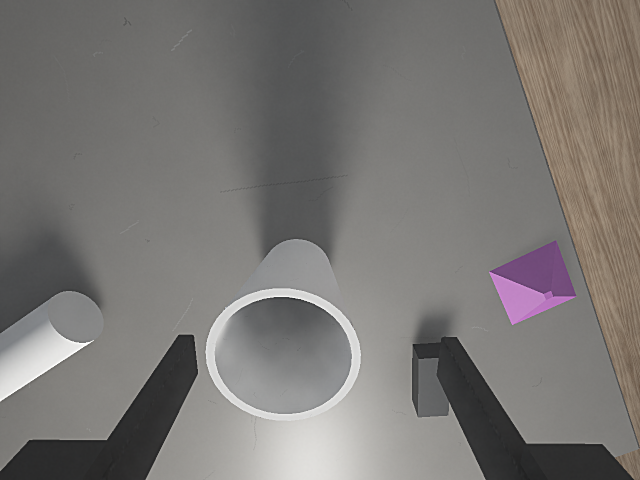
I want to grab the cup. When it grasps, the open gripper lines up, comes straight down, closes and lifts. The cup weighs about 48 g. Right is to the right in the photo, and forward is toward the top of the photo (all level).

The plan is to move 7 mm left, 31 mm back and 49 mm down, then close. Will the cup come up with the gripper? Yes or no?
Yes

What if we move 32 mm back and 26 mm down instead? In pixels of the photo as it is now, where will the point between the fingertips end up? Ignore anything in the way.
[318, 382]

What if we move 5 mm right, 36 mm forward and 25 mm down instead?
[330, 227]
